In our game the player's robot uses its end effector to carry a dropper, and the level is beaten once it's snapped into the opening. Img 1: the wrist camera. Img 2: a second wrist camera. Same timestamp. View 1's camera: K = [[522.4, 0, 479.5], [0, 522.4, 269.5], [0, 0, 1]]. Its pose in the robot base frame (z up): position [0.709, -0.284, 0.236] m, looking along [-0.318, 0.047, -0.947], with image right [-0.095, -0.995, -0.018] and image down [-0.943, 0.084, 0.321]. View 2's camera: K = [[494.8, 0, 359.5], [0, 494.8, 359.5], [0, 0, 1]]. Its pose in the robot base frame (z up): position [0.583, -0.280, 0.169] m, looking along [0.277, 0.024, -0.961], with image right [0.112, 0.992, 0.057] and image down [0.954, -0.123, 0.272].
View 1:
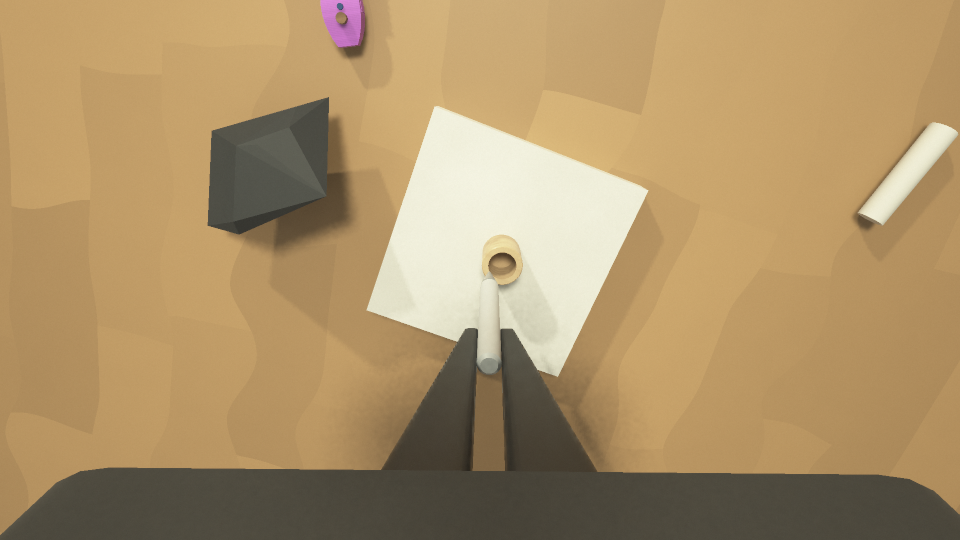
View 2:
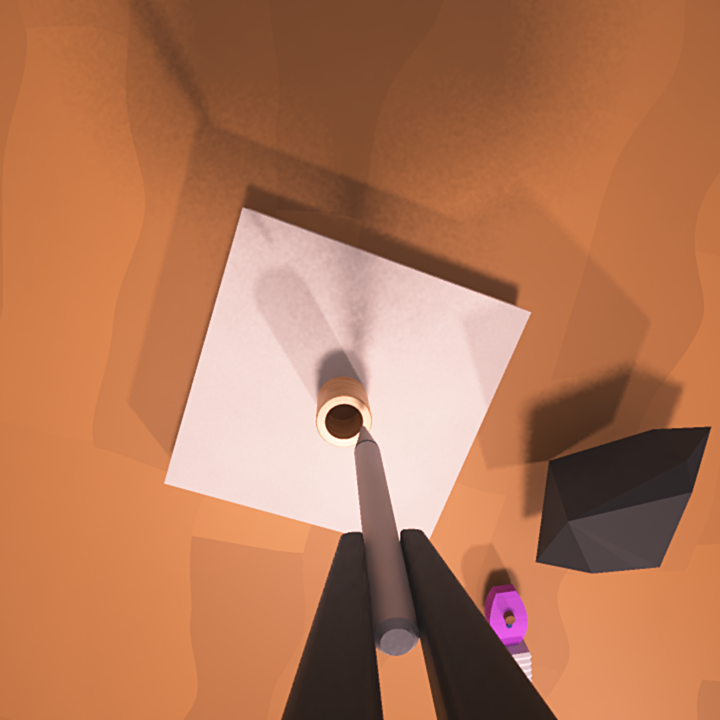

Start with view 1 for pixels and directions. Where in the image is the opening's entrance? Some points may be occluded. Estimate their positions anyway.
[502, 265]
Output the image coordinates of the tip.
[489, 273]
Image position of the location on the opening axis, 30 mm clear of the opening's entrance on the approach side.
[504, 292]
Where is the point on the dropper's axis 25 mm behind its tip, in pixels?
[489, 296]
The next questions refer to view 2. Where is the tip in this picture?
[363, 427]
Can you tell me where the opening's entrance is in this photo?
[344, 421]
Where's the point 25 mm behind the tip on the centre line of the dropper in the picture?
[369, 469]
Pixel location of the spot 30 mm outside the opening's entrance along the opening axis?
[347, 470]
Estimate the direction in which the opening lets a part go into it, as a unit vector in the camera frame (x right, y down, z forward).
[-0.06, -0.27, 0.96]
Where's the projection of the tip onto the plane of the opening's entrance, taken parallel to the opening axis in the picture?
[361, 418]
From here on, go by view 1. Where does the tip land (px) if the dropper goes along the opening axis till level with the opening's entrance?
[489, 267]
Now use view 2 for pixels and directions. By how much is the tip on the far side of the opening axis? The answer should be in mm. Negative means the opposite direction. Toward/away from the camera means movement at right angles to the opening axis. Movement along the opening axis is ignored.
-0.4
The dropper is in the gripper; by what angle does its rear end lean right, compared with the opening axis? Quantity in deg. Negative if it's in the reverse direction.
0
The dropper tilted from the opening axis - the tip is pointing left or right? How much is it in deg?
0°
